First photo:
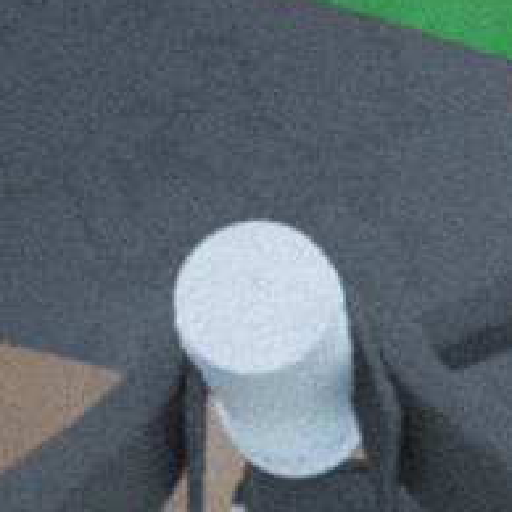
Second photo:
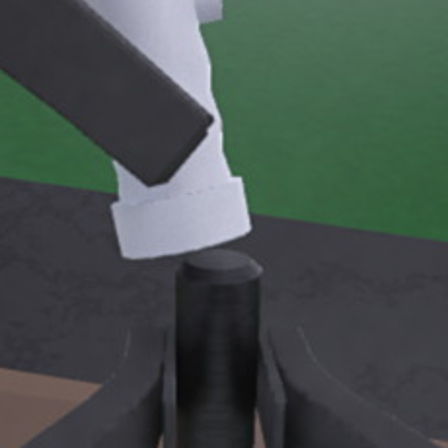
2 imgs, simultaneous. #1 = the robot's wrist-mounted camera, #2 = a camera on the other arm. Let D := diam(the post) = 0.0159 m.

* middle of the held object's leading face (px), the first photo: (296, 405)
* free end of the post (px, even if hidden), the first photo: (295, 382)
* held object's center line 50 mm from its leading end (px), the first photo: (259, 308)
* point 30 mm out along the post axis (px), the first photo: (304, 288)
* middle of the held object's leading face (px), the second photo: (186, 242)
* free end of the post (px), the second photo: (218, 259)
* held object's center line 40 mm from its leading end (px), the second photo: (137, 10)
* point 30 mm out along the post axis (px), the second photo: (222, 87)
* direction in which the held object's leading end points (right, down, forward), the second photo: [0.21, 0.95, 0.25]
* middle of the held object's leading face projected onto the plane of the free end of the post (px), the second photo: (186, 258)
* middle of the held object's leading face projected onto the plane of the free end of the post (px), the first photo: (295, 414)

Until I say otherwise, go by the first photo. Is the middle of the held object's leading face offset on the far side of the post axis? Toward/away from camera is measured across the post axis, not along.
no

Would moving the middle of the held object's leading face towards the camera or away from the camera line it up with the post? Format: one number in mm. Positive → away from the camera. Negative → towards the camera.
5.8

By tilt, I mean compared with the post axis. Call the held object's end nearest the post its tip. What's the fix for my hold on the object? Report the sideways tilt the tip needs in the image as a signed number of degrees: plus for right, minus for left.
-7°

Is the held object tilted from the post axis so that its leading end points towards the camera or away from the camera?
away

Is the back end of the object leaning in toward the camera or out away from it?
toward
